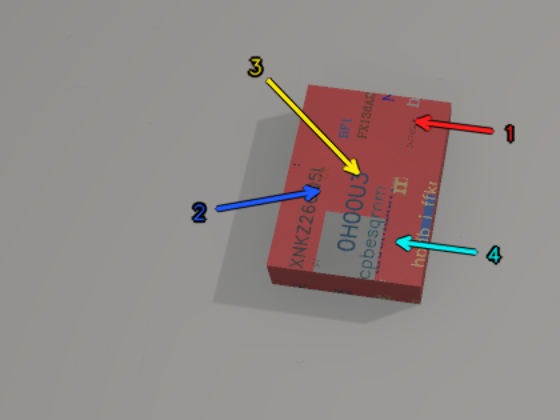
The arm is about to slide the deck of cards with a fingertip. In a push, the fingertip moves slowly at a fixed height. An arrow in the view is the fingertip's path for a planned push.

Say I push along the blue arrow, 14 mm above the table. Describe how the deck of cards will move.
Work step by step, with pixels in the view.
The push goes from [218, 208] to [317, 191].
In the view, it goes mostly right.
The center of mass is at [363, 191]. Projected to the push's height, it's at [362, 186].
The push's line passes through the center of mass.
Pushing right, through the center of mass, slides it with almost no turn.
Answer: It slides along with almost no turn.
